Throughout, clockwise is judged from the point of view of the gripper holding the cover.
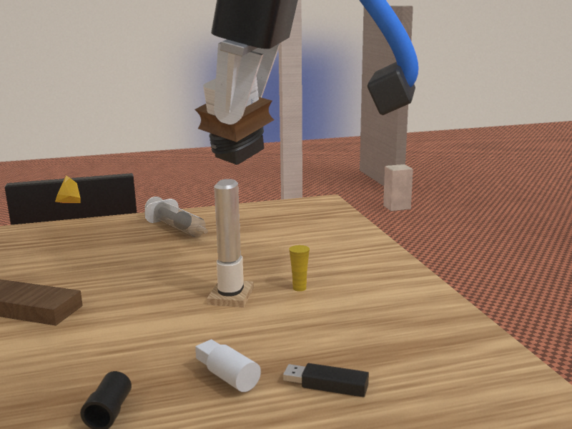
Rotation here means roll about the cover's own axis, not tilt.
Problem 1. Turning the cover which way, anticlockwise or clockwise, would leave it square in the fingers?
Anticlockwise
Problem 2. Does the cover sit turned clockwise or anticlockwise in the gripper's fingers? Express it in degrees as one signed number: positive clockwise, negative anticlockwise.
29
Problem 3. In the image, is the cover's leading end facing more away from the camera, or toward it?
Away
